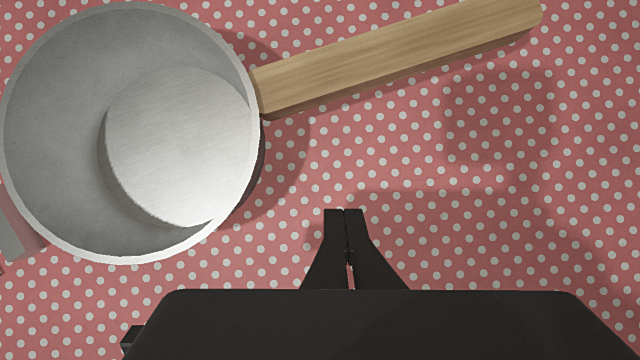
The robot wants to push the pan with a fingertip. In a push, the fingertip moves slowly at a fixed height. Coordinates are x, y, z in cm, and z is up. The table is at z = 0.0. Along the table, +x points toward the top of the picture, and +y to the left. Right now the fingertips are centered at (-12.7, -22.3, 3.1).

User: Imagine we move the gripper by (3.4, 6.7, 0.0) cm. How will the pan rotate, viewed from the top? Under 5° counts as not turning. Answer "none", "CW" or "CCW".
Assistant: none
